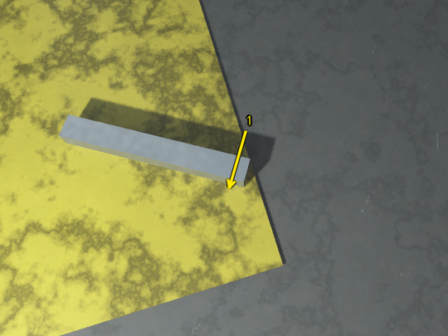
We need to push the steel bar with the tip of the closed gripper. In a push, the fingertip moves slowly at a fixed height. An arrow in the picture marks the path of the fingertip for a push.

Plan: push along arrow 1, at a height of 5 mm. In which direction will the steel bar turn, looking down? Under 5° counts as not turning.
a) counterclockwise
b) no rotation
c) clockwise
c
